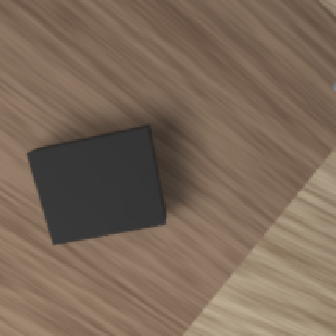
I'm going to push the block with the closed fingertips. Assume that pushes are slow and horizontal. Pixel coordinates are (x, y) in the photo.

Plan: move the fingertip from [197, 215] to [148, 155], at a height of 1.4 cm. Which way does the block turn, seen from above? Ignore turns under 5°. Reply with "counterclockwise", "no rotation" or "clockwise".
counterclockwise
